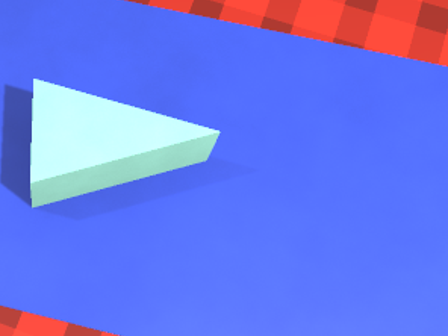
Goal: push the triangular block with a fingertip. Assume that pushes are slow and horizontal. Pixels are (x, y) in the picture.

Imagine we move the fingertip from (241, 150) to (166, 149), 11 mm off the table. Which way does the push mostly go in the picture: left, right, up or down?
left

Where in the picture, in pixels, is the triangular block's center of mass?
(92, 145)

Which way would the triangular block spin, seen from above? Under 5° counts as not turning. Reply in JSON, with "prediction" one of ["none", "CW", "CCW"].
{"prediction": "none"}
